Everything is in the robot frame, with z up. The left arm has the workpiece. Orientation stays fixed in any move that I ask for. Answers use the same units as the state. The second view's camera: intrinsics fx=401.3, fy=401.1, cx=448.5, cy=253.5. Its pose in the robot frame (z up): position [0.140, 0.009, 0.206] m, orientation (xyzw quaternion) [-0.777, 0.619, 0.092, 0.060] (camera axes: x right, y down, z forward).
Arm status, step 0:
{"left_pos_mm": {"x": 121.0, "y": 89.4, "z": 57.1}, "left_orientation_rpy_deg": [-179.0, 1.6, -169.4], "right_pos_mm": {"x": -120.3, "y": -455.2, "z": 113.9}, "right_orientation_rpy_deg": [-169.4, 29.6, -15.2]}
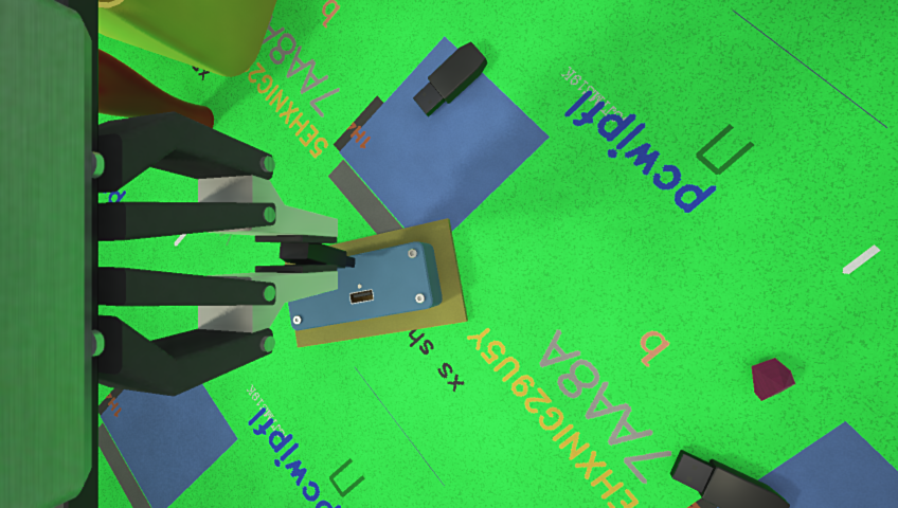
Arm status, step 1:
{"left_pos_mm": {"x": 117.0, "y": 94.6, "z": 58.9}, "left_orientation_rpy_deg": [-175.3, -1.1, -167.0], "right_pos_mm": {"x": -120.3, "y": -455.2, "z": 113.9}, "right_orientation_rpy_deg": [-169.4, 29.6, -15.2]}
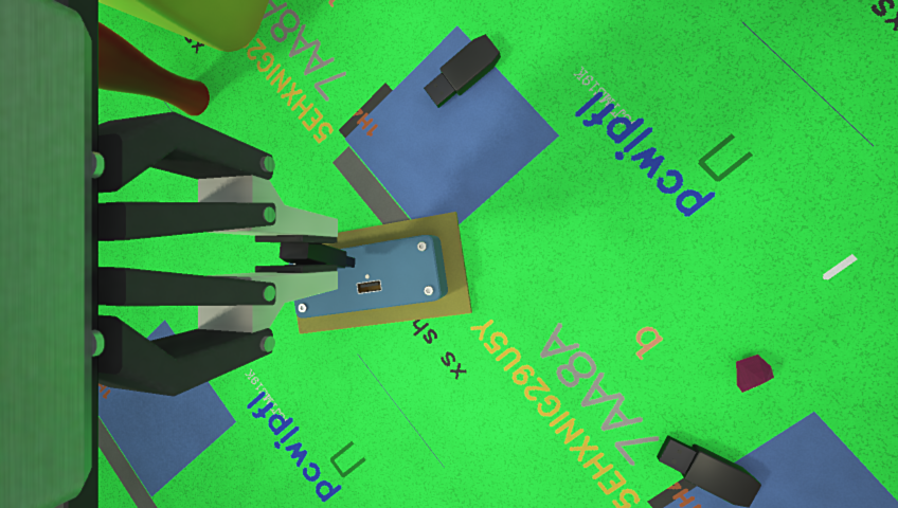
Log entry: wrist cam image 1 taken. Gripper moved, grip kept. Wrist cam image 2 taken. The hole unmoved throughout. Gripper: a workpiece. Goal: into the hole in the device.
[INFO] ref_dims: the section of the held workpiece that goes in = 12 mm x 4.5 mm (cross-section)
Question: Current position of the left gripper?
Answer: {"x": 117.0, "y": 94.6, "z": 58.9}
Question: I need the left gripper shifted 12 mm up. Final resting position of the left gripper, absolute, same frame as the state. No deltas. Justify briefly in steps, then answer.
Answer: Now at {"x": 117.0, "y": 94.6, "z": 58.9}
Move by {"x": 0.0, "y": 0.0, "z": 12.0}
x: 117.0 + 0.0 = 117.0
y: 94.6 + 0.0 = 94.6
z: 58.9 + 12.0 = 70.9
=> {"x": 117.0, "y": 94.6, "z": 70.9}
